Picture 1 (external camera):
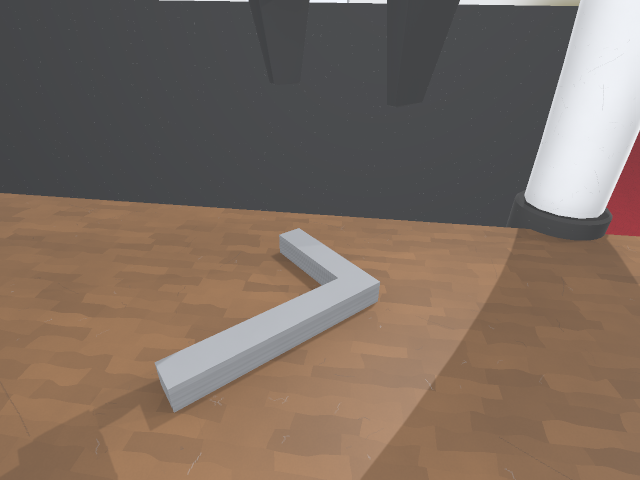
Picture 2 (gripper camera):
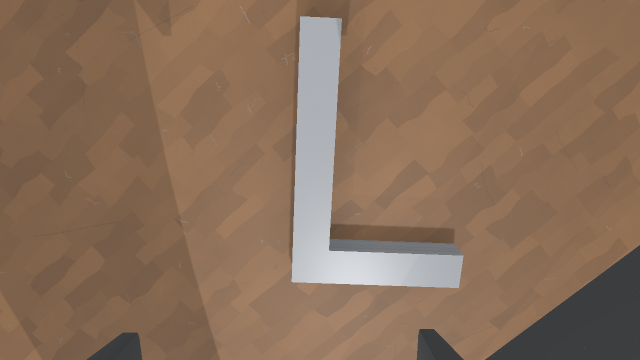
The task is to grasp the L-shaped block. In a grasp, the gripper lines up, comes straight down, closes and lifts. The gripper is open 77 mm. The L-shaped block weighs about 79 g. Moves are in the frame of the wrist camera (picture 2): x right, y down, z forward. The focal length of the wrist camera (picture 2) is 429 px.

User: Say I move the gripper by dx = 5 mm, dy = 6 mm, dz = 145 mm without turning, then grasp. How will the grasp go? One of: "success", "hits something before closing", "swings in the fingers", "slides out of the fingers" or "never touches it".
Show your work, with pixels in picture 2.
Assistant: Open fingertips: (247, 270) and (371, 269)
Their height above the table: 9 mm
Way in: a finger hits the L-shaped block at (379, 265).
Answer: hits something before closing
